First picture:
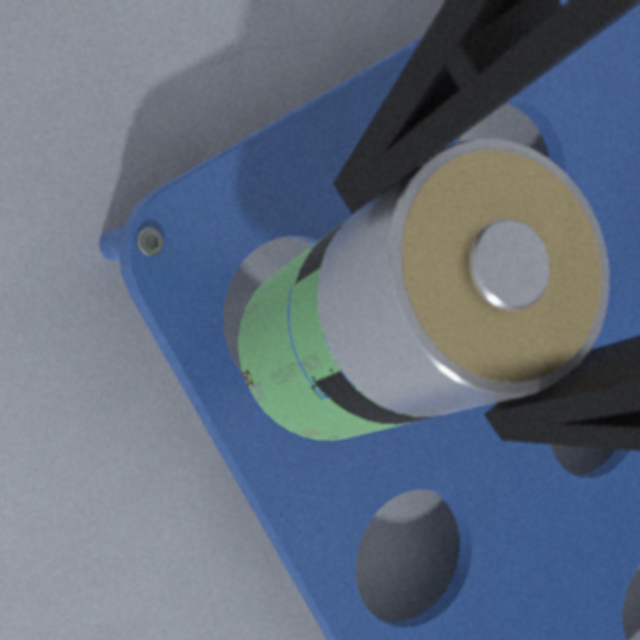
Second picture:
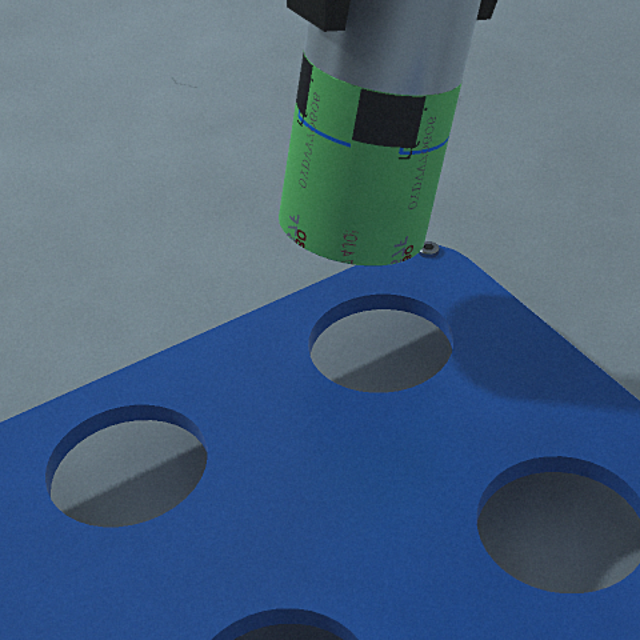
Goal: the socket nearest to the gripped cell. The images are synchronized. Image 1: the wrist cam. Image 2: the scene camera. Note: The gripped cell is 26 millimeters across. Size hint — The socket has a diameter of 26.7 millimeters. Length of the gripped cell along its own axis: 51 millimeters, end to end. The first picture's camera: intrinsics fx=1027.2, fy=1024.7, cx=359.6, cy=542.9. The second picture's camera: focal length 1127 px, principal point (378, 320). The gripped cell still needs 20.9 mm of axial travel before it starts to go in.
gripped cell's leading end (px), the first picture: (323, 351)
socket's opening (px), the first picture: (297, 320)
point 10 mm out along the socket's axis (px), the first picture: (327, 321)
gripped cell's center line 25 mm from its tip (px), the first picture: (398, 316)
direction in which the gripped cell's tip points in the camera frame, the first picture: [-0.40, 0.00, 0.92]
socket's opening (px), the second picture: (380, 341)
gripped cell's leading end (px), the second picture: (351, 228)
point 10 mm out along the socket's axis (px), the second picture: (378, 299)
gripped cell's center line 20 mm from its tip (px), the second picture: (371, 123)
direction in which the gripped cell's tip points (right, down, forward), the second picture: [-0.18, 0.82, 0.54]
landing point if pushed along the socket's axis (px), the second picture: (357, 317)
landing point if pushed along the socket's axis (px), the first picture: (259, 344)

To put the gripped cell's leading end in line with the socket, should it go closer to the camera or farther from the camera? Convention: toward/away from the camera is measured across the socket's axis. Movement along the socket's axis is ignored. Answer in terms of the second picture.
closer

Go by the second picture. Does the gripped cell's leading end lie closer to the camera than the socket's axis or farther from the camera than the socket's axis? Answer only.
farther

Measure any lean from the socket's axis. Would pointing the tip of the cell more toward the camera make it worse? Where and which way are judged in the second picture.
Yes

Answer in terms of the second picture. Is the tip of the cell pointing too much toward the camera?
Yes

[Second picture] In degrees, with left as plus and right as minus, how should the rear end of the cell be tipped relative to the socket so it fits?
+13°
